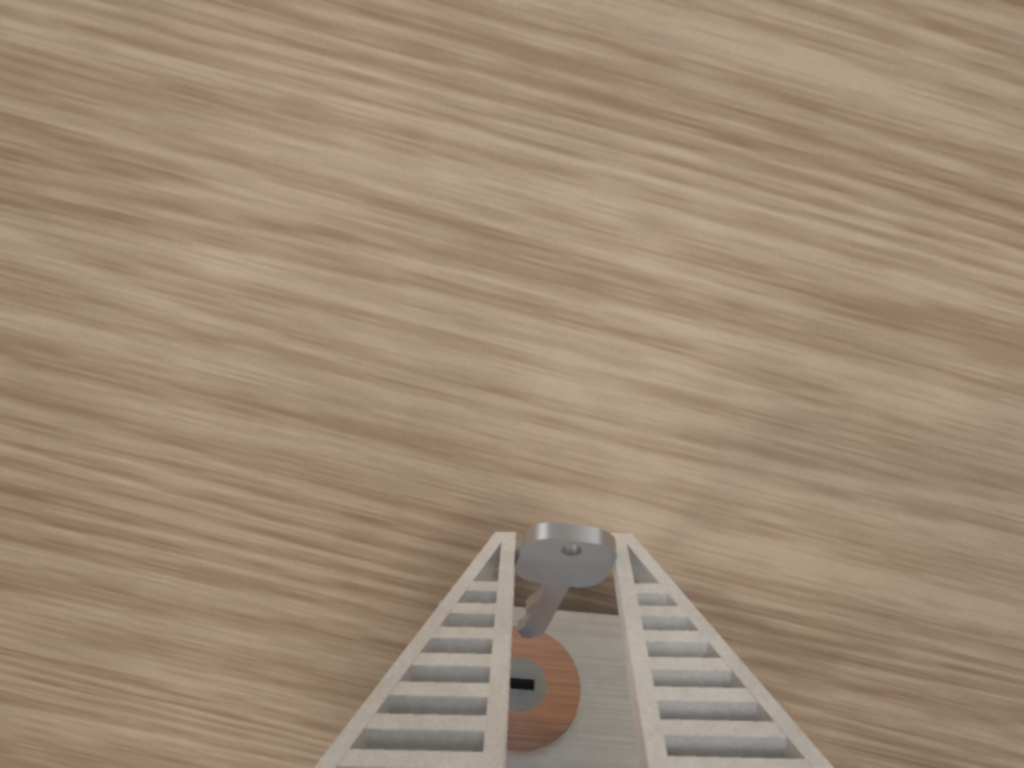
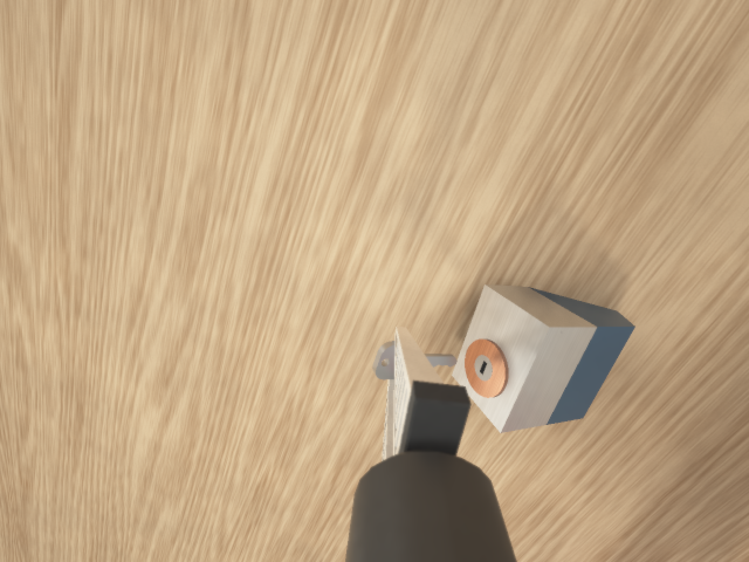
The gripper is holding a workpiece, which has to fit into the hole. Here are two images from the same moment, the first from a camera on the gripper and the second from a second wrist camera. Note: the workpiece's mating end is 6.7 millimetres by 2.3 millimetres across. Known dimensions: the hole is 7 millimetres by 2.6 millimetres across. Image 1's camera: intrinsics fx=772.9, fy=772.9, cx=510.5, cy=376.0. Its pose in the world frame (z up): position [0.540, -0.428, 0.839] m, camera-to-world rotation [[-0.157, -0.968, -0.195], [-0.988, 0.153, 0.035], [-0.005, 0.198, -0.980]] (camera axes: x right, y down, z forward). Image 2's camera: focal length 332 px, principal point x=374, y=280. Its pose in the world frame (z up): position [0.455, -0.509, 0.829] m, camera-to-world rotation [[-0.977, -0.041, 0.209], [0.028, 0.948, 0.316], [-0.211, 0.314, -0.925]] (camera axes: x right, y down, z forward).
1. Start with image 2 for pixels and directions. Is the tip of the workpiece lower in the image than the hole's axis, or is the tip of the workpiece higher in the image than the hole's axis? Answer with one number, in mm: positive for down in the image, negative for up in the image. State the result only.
-4.1
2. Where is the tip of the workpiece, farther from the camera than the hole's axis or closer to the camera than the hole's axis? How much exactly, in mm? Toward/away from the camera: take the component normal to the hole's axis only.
Farther, 4.6 mm
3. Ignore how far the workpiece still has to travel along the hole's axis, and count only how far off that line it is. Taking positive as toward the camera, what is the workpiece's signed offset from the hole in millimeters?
-4.6 mm
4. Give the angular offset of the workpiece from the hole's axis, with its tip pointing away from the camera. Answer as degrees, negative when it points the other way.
7
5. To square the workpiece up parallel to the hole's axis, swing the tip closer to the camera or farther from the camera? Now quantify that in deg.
Closer, 7 degrees
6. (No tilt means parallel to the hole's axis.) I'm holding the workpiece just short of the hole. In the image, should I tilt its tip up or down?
Up
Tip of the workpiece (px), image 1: x=526, y=632
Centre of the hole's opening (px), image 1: x=519, y=683
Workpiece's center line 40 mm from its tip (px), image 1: x=568, y=549
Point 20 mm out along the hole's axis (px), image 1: x=527, y=644
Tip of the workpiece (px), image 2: x=455, y=361
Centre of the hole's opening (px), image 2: x=483, y=367
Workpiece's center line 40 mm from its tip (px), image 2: x=389, y=360
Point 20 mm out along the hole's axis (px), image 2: x=450, y=370
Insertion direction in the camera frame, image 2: [0.91, 0.05, 0.41]
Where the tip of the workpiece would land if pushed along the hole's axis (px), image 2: x=476, y=359
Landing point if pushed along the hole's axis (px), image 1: x=521, y=658
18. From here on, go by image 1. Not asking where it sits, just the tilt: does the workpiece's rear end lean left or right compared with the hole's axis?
Right
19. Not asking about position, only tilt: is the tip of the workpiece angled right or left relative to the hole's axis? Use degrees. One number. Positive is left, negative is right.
7
